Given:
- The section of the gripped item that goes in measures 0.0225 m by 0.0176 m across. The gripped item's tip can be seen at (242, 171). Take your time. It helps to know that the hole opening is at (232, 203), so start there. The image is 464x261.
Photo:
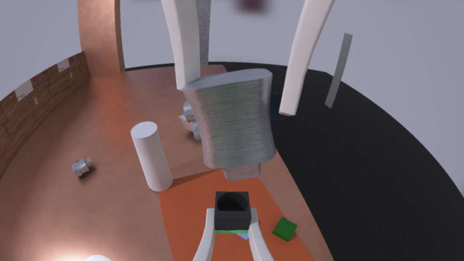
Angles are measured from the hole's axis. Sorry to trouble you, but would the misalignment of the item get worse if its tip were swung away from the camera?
Yes
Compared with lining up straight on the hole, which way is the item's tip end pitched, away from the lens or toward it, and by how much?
Away from the lens, 3°
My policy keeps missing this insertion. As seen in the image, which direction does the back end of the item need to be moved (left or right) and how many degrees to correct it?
Right, 11 degrees
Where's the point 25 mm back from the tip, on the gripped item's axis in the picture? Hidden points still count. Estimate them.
(237, 137)
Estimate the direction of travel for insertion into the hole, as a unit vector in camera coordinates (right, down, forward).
[-0.04, 0.88, 0.48]
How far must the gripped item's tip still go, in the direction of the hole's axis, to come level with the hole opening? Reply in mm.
31 mm
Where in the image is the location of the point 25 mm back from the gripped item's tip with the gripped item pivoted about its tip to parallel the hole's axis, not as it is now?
(246, 135)
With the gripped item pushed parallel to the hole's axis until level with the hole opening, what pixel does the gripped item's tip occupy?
(239, 203)
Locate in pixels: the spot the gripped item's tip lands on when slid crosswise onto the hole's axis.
(234, 172)
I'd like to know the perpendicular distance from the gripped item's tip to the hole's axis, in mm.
5
